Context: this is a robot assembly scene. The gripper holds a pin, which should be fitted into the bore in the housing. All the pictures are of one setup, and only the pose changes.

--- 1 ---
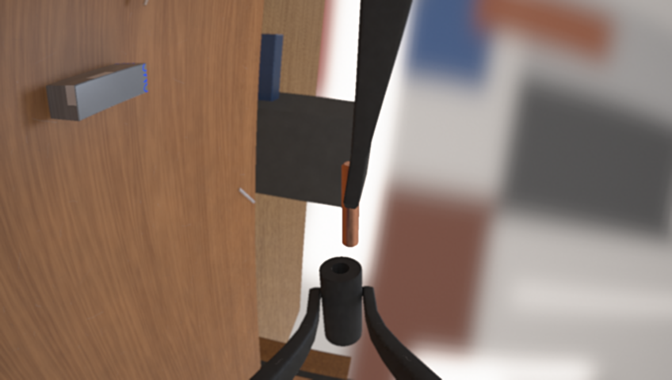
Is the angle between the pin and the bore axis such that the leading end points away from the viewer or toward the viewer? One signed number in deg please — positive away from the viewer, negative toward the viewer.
-1
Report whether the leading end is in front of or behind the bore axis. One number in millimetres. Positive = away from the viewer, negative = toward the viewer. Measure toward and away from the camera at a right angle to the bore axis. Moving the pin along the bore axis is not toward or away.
+2

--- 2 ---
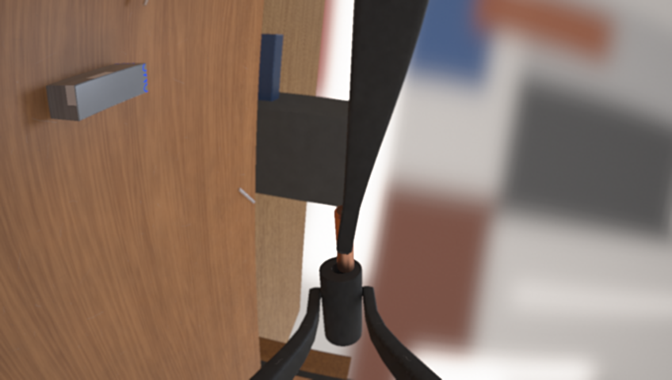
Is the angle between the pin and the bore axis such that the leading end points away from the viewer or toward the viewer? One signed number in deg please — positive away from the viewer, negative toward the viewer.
+18
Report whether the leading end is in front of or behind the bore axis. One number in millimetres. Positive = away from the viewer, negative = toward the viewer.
0

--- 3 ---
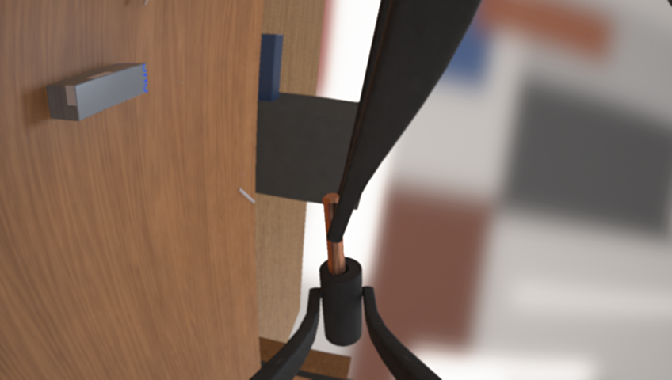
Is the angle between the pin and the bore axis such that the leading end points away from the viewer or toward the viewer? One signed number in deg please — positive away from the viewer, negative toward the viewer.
0
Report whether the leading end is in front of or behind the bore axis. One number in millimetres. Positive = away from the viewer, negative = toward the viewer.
-2

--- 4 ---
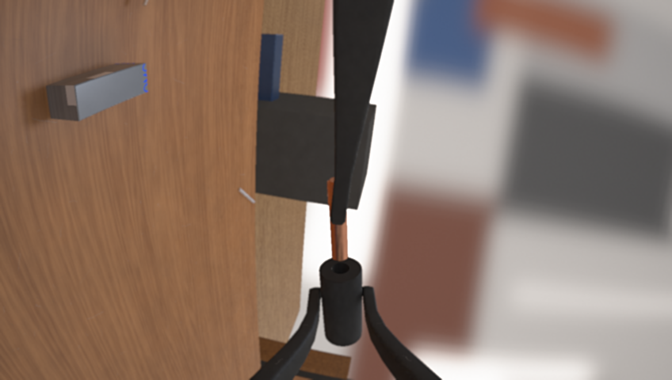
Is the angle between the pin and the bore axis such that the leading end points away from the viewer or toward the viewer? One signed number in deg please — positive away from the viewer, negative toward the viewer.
0
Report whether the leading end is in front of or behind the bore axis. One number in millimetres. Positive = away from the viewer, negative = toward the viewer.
0

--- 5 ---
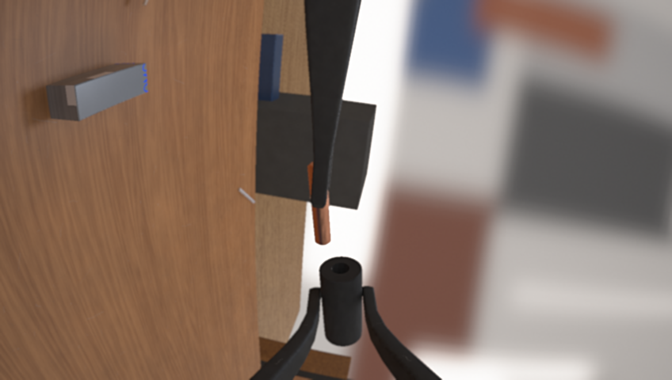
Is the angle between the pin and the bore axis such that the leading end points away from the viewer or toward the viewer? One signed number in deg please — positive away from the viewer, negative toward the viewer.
0
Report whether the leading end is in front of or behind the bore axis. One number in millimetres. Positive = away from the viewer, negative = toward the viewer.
+4

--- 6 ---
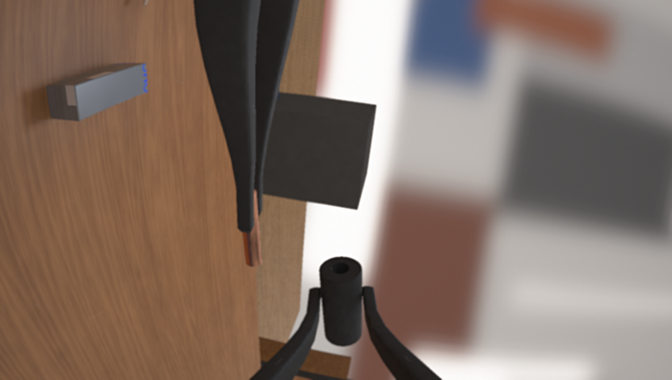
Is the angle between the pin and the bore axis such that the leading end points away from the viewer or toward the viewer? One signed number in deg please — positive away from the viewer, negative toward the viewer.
-1
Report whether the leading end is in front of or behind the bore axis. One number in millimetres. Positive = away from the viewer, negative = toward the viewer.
+7

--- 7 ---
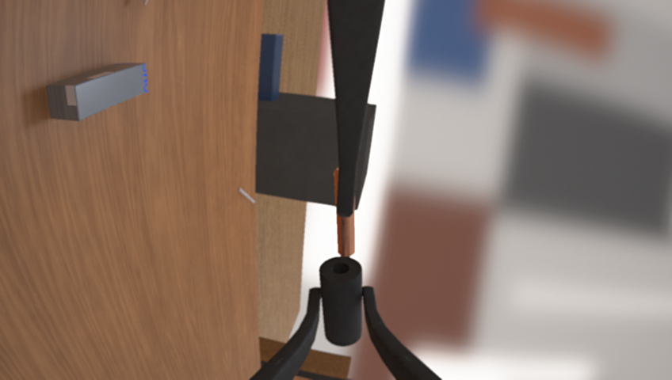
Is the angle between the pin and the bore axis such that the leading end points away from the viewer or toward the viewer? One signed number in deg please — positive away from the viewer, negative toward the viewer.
-2
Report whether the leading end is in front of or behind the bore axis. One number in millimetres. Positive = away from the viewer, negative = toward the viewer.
-5

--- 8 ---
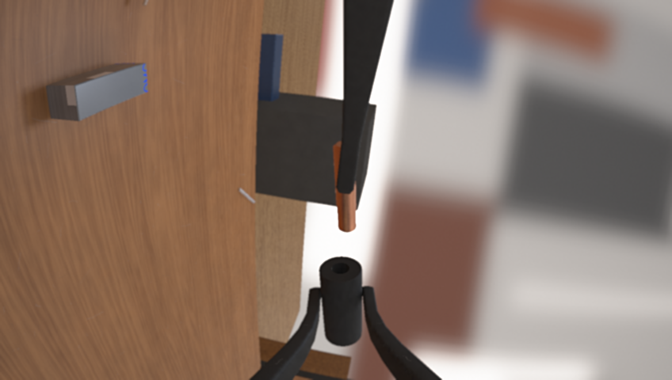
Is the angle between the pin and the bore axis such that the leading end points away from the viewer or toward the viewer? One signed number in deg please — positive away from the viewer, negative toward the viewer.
+6
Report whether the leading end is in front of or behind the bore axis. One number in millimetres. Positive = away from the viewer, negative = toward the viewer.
-3
